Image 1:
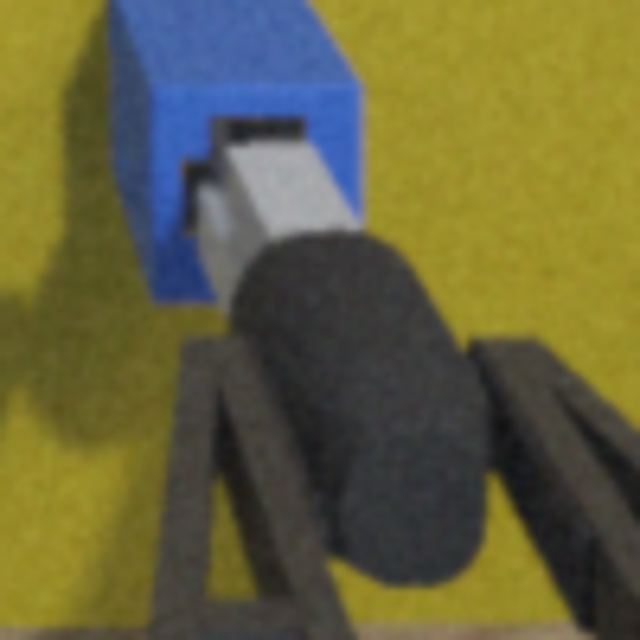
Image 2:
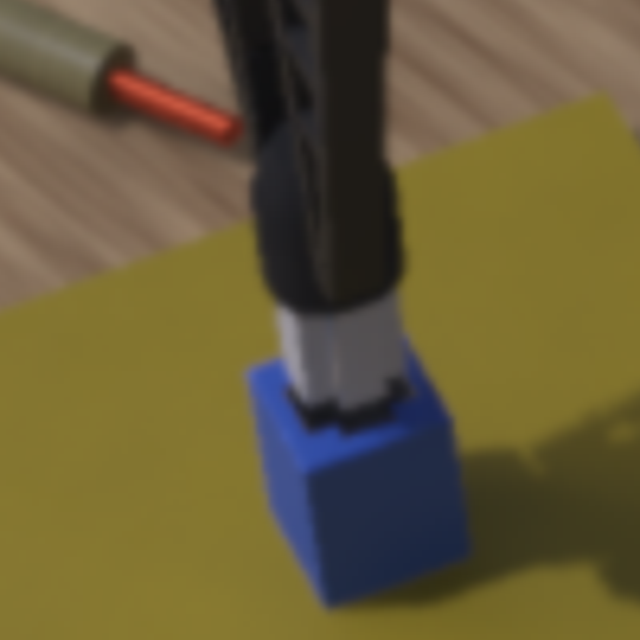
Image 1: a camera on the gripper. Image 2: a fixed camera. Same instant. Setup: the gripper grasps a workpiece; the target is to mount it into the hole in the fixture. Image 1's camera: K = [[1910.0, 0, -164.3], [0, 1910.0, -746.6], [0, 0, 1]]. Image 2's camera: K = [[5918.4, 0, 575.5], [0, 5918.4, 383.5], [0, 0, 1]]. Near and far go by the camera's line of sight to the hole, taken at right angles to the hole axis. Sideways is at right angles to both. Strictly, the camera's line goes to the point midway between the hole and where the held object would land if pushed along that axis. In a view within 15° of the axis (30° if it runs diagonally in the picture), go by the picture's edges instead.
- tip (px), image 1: [267, 217]
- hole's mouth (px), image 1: [257, 195]
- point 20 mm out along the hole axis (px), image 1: [321, 337]
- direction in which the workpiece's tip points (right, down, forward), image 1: [-0.04, -0.02, 1.00]
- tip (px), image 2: [346, 371]
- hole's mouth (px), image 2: [349, 392]
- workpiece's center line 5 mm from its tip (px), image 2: [342, 338]
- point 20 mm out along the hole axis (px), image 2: [330, 265]
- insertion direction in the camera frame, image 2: [0.07, 0.66, 0.74]
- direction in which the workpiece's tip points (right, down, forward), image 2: [0.06, 0.70, 0.71]
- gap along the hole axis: 3.3 mm
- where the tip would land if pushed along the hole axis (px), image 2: [349, 391]
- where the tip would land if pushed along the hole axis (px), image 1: [258, 196]
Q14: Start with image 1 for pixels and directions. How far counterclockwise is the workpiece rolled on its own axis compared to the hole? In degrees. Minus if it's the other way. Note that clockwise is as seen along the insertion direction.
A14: -0.6
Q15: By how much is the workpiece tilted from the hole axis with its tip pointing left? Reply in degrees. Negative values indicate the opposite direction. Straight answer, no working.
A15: 1.4
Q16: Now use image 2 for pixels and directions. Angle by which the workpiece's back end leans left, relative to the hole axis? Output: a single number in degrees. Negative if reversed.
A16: -0.8
